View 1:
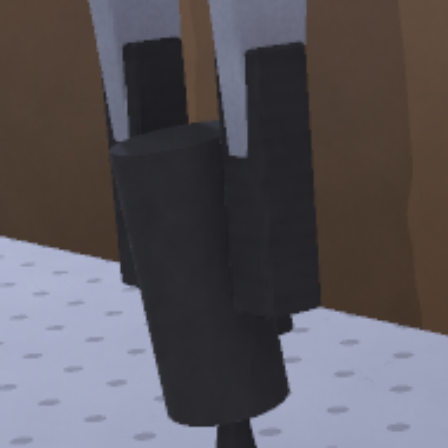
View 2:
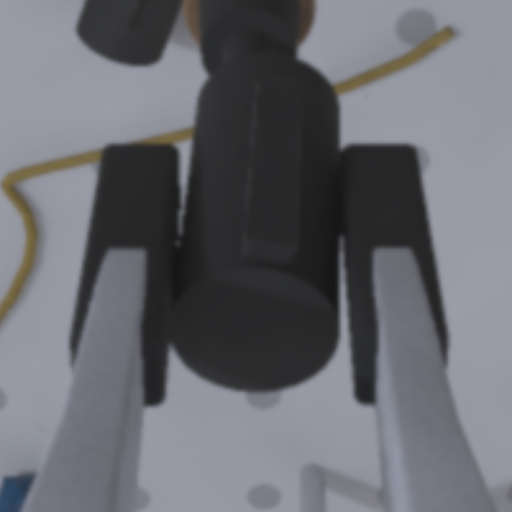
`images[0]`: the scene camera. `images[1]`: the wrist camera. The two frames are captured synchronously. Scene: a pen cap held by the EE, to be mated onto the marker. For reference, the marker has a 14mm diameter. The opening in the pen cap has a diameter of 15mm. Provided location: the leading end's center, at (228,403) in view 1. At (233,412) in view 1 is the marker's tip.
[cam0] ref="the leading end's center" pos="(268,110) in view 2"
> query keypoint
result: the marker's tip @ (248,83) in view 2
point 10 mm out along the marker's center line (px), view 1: (227,346)
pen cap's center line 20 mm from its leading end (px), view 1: (201,270)
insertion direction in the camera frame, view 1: [0.08, 0.96, 0.28]
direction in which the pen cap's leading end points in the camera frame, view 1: [0.19, 0.93, 0.32]
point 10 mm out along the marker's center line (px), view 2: (248,124)
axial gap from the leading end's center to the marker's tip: 2.6 mm
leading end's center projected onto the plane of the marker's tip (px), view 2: (268,100)
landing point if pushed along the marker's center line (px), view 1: (230,420)

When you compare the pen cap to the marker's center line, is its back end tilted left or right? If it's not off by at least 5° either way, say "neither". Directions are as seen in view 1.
left

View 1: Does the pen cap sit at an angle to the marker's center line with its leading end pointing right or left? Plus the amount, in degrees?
6.8° right

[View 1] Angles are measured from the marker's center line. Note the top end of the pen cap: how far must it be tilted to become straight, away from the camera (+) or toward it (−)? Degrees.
2.0°

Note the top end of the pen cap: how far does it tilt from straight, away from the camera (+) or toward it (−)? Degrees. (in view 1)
-2.0°

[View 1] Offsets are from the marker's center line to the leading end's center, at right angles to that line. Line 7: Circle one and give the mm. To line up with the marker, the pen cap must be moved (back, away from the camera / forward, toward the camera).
Back, away from the camera, 3.4 mm

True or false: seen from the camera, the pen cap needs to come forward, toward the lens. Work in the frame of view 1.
False
